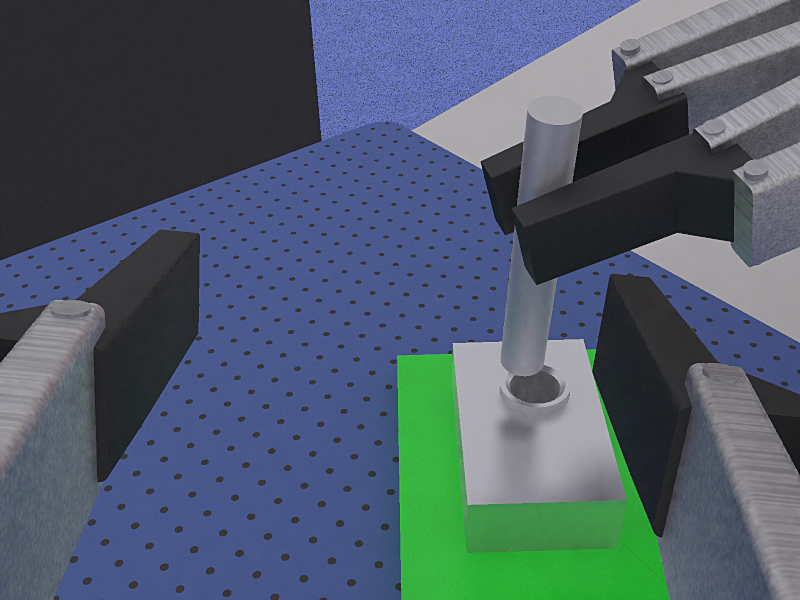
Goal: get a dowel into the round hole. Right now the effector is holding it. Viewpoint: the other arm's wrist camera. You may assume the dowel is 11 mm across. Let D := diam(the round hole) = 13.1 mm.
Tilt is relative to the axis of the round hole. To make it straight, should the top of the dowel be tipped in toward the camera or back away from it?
It should be tipped 6 degrees back away from the camera.
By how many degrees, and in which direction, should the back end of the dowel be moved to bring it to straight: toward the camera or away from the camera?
6°, away from the camera
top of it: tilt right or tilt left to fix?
left
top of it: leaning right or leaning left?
right
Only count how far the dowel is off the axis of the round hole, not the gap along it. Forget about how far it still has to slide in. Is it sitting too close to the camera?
Yes
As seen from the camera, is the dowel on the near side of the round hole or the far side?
near
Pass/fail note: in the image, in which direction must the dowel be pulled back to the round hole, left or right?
Right
